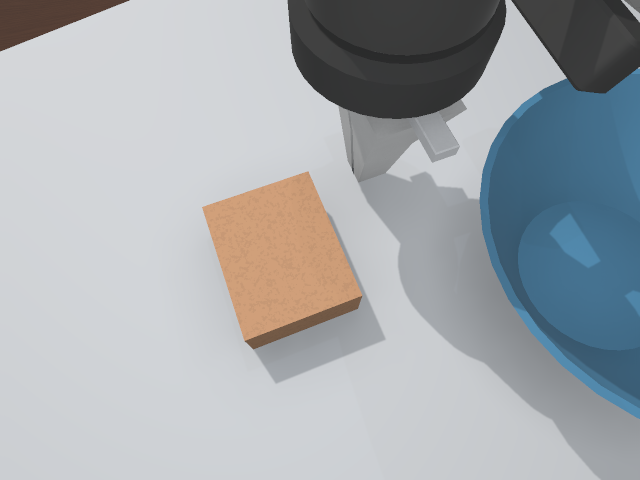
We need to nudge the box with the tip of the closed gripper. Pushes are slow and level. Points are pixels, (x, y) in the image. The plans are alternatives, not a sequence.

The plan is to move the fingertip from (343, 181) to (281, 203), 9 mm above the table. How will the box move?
It slides, and turns counterclockwise by about 25° (seen from above).

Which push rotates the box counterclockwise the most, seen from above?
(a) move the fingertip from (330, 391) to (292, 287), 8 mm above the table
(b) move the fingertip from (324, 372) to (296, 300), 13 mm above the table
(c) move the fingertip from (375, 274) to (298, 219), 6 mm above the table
(c)

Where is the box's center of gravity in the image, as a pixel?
(281, 258)

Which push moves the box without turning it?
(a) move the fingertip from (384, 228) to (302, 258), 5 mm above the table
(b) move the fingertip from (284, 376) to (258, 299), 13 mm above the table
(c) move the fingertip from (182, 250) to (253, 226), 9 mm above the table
(a)

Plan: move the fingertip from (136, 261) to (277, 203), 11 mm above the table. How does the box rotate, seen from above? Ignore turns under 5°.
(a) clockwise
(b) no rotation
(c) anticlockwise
a

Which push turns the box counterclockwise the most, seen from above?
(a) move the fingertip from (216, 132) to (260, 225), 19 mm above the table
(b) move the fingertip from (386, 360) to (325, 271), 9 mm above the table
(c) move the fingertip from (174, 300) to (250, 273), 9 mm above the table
(b)

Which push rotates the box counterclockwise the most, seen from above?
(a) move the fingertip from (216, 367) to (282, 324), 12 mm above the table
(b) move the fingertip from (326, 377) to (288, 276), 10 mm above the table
(a)

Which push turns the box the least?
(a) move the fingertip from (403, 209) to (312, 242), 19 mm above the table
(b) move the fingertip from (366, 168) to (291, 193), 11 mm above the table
(a)
